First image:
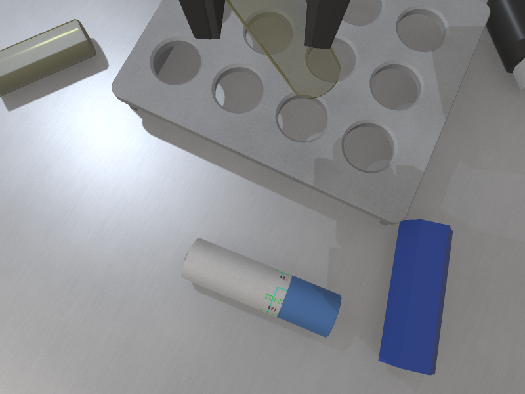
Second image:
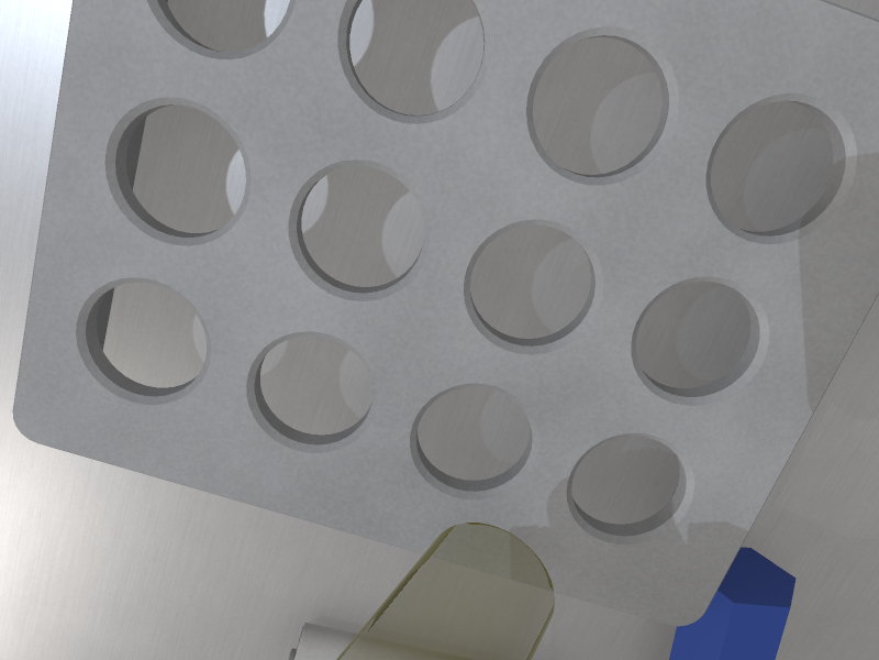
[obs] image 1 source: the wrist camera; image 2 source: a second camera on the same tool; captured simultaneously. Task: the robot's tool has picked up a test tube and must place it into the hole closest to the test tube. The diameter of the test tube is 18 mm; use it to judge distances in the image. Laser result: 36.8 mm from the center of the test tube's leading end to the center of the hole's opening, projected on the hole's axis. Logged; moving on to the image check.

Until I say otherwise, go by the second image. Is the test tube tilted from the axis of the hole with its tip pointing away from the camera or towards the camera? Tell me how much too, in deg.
away, 3°
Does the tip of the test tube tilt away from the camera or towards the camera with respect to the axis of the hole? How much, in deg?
away, 3°
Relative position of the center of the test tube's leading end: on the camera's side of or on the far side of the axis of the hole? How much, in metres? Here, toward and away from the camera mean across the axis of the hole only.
far side, 0.0011 m
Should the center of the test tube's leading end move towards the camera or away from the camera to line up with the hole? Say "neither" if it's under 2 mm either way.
neither
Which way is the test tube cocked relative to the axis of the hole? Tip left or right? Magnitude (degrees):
right, 25°
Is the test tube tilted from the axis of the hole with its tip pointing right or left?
right
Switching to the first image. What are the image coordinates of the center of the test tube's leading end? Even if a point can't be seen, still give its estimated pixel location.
(315, 75)
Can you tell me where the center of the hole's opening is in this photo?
(303, 116)
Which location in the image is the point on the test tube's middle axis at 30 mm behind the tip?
(281, 20)
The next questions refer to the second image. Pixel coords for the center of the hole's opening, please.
(474, 443)
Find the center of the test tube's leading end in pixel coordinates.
(491, 579)
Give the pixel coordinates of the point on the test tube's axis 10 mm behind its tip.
(460, 627)
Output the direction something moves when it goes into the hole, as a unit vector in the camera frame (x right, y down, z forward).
[0.02, -0.32, 0.95]
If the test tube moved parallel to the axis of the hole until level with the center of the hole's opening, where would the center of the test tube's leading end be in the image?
(480, 448)
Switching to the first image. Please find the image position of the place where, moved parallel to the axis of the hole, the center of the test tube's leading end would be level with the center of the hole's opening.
(305, 118)
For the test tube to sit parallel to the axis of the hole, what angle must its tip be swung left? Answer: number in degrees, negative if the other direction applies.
+25
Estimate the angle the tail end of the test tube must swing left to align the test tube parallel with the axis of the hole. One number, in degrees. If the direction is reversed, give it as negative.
-25
